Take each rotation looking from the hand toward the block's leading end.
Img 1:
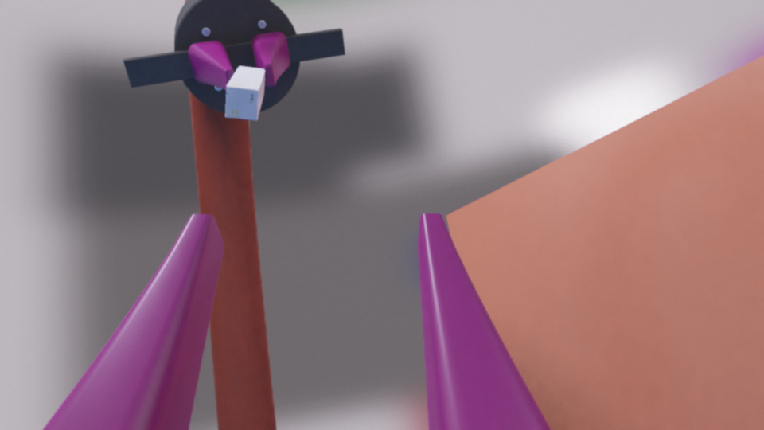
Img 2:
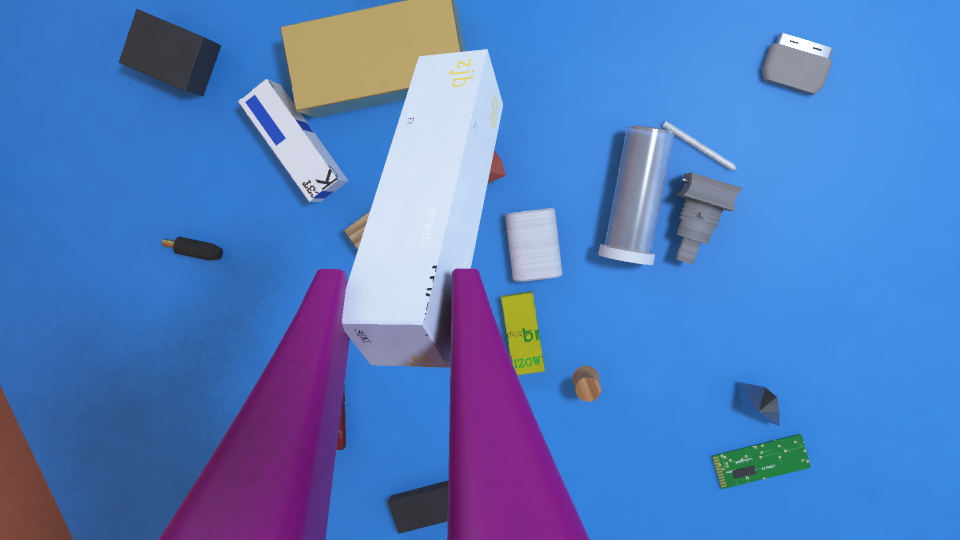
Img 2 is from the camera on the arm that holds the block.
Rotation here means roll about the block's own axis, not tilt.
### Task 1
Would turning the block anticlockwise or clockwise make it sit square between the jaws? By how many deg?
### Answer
clockwise, 15°
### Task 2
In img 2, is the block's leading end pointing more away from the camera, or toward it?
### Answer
away
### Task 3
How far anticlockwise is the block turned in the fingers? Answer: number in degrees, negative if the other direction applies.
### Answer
15
